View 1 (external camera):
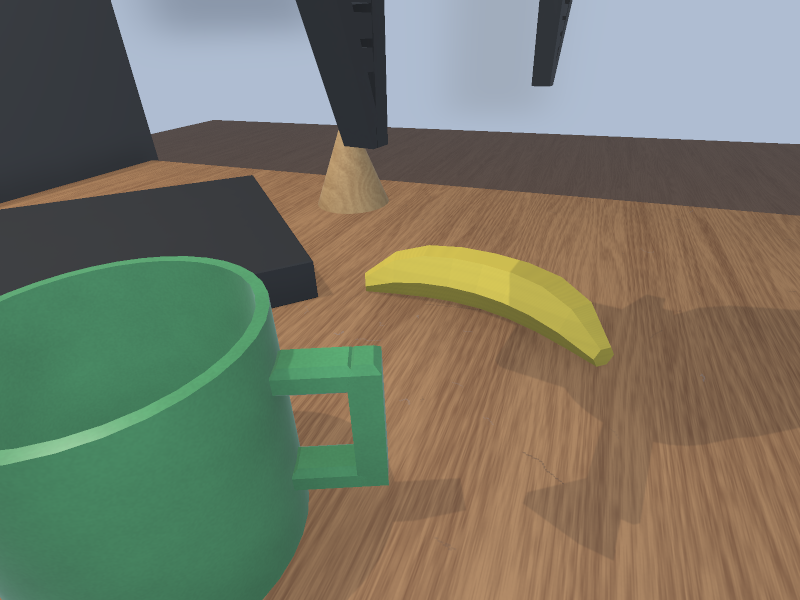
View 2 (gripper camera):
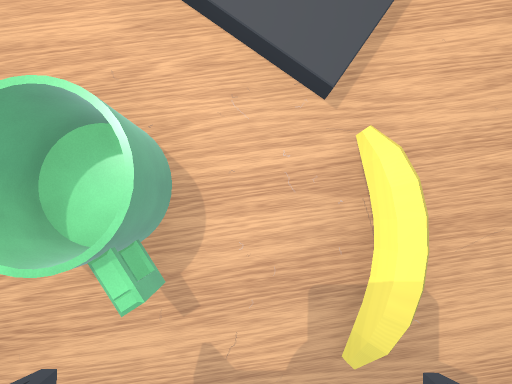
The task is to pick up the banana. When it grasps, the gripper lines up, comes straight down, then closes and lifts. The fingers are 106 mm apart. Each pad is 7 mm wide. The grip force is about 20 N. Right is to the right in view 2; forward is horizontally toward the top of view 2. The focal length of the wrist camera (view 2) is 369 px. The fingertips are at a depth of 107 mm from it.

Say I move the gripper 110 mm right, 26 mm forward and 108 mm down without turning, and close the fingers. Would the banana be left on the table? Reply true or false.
false

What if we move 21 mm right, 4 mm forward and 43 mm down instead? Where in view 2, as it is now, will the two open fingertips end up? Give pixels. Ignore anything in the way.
(165, 319) and (424, 322)

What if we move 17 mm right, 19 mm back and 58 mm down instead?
(162, 361) and (399, 363)

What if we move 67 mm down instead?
(130, 312) and (355, 315)

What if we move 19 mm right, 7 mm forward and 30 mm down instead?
(149, 323) and (433, 326)
